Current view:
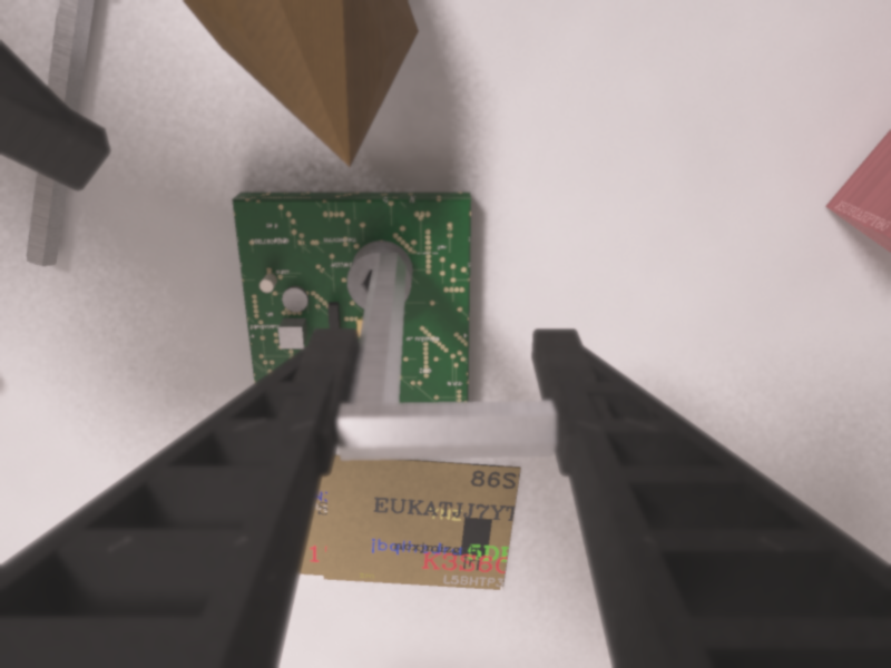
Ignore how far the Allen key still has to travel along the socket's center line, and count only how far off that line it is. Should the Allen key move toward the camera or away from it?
away
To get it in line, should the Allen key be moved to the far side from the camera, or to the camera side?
To the far side from the camera, 7 mm.
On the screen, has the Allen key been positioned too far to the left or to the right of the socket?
It has been positioned too far to the right.
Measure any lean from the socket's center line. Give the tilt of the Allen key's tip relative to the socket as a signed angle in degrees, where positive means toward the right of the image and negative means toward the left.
-2°
